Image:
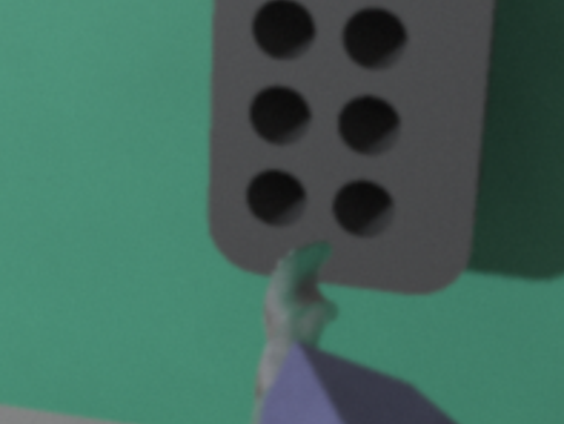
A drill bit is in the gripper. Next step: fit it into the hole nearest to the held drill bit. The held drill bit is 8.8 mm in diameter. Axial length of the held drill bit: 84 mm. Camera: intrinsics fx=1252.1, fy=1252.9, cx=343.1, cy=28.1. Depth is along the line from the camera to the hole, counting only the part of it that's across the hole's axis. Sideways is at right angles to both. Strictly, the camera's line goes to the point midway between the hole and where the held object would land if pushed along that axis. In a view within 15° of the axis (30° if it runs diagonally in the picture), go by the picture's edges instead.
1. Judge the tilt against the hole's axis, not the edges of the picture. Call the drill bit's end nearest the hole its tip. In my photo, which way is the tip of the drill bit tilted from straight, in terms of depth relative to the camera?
Away from the camera
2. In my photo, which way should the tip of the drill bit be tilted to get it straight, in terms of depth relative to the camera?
Toward the camera
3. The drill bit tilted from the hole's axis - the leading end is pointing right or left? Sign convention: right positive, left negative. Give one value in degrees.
-7
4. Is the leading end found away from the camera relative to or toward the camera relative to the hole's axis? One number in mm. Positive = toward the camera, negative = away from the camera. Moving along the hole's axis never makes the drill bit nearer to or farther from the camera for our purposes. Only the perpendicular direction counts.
0.1
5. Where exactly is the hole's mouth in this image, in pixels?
(369, 125)
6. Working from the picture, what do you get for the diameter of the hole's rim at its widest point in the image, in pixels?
65 px
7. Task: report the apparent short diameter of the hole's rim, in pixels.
60 px
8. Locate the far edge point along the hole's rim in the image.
(357, 153)
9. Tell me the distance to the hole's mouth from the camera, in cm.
21.2 cm
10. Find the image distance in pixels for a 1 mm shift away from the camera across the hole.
5.5
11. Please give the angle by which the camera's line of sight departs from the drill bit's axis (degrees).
18 degrees
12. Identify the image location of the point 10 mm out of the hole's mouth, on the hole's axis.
(359, 147)
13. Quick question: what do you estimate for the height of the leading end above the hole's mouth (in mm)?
51.6 mm
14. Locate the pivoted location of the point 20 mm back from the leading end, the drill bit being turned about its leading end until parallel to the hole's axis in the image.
(268, 341)
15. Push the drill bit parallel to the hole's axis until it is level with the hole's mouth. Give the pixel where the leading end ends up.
(363, 122)
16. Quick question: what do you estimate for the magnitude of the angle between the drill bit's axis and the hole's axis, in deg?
14 degrees
